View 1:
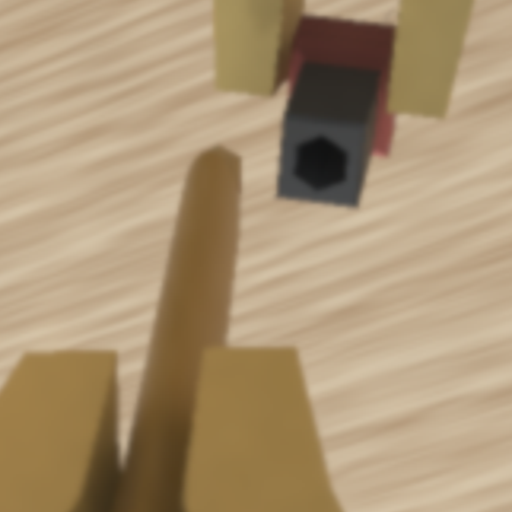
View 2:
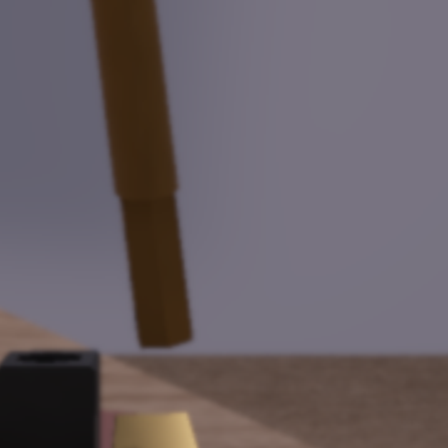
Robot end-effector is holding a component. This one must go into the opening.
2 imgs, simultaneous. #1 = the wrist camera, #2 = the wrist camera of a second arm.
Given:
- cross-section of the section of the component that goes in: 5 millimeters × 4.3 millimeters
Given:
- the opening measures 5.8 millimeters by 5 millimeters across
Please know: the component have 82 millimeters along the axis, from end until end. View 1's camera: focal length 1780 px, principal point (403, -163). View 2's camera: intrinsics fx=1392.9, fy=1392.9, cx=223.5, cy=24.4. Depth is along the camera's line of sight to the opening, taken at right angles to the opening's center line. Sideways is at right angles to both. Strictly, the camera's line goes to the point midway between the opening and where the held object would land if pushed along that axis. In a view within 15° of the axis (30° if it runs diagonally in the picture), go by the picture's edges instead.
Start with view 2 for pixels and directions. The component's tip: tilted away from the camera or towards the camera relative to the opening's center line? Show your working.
If it were straight, the component would be seen about 82° from end-on
It's seen about 76° from end-on
Its rear end leans 82 - 76 = 6° towards the camera, so its tip points away from the camera
So: Away
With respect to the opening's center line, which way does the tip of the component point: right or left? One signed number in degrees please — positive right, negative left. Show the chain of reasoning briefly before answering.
Tip at (165, 341)
20 mm back along its center line: (134, 93)
If it were straight, that would be at (166, 90)
The difference has a component of 32.5 px left
At about 12.5 px/mm, that's 32.5 / 12.5 = 2.6 mm
Its rear end leans asin(2.6 / 20) = 7° that way, so its tip points right
So: 7
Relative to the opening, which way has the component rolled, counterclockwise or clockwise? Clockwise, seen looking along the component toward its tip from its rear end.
Counterclockwise
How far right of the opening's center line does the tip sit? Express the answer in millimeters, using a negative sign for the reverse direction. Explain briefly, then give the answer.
Tip at (165, 341), opening at (49, 357)
Gap along the axis ≈ 1.0 mm
Pushed straight in, it lands at (165, 354)
Its miss has a component of 116.2 px right
Scale that way ≈ 12.69 px/mm
Offset = 116.2 / 12.69 = 9.2 mm
So: 9.2
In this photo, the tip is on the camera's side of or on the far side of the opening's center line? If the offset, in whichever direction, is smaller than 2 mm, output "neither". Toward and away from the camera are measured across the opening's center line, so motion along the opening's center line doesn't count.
neither
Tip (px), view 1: (218, 169)
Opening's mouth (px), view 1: (320, 163)
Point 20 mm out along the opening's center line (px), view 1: (286, 269)
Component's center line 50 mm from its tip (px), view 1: (173, 440)
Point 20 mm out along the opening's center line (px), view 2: (51, 102)
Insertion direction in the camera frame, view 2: [0.00, 1.00, -0.08]
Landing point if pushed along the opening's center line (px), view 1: (220, 164)
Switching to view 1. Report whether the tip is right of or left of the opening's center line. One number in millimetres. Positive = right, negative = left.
-8.5
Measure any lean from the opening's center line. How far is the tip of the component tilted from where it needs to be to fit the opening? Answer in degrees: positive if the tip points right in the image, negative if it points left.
-5°
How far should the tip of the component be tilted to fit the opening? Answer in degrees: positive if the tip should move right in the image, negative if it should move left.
+5°
